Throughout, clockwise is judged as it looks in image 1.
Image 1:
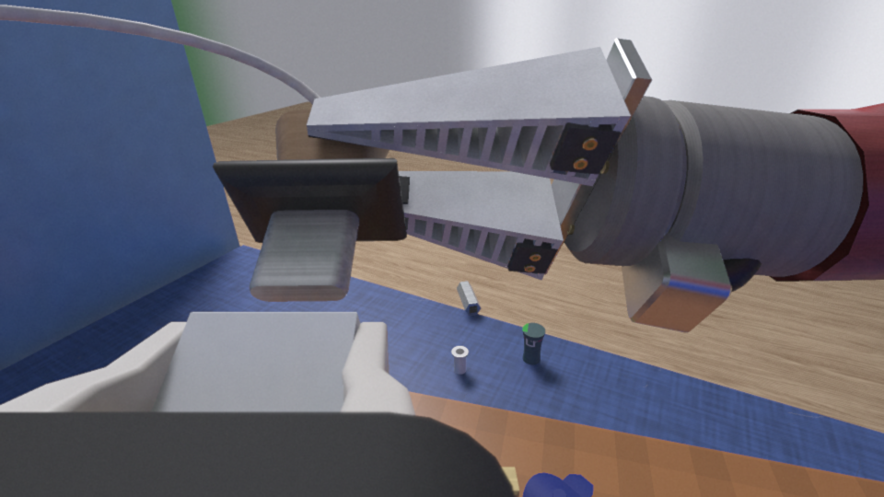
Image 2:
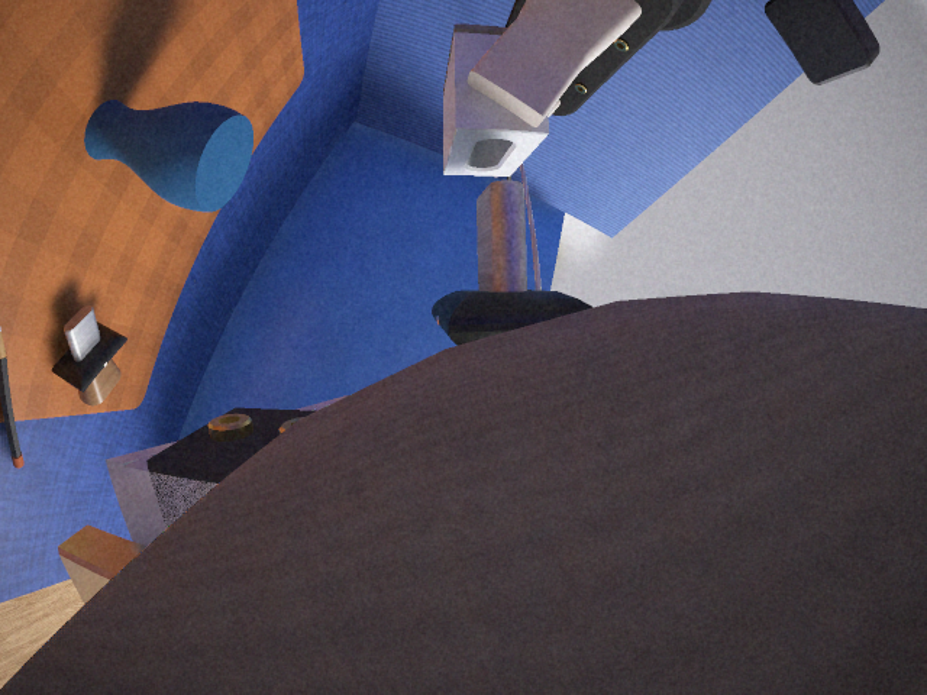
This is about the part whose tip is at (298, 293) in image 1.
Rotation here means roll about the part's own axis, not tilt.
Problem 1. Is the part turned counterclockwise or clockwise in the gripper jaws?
Counterclockwise
